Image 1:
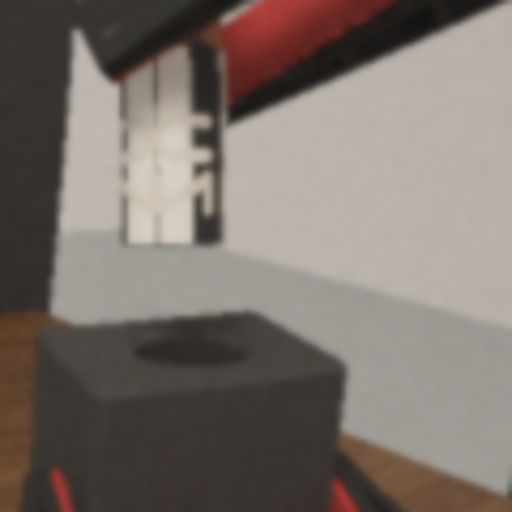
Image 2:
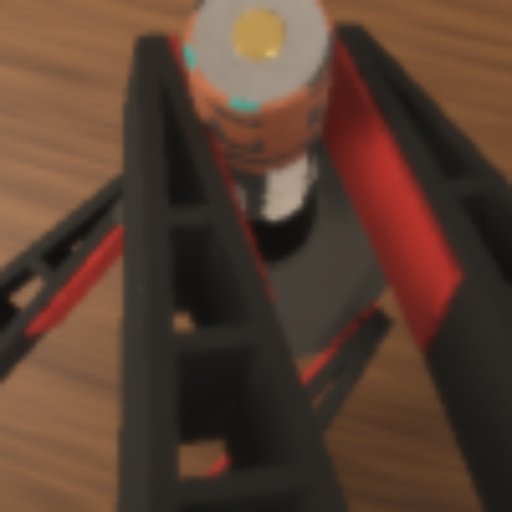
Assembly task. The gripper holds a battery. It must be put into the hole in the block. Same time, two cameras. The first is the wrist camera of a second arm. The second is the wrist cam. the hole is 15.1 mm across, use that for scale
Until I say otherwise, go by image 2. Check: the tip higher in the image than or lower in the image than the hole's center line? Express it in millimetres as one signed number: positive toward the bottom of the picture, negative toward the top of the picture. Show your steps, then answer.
Tip at [262, 168], hole at [262, 210]
Gap along the axis ≈ 12.7 mm
Pushed straight in, it lands at [276, 179]
Its miss has a component of 28.9 px toward the top of the picture
Scale that way ≈ 7.03 px/mm
Offset = 28.9 / 7.03 = 4.1 mm
So: -4.1
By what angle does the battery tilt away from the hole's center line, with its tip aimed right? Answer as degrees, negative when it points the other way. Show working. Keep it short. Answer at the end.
Tip at [262, 168]
50 mm back along its center line: [259, 37]
If it were straight, that would be at [179, 102]
The difference has a component of 84.6 px right
At about 10.54 px/mm, that's 84.6 / 10.54 = 8.0 mm
Its back end leans asin(8.0 / 50) = 9° that way, so its tip points left
So: -9
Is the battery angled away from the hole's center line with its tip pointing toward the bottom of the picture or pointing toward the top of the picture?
Down
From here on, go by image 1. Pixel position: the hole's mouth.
[190, 346]
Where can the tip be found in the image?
[173, 245]
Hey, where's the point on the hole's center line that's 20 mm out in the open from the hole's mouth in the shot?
[197, 197]
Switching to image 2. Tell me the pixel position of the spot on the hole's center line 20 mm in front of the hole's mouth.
[237, 196]
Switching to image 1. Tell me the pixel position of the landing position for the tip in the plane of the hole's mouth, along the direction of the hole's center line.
[169, 337]
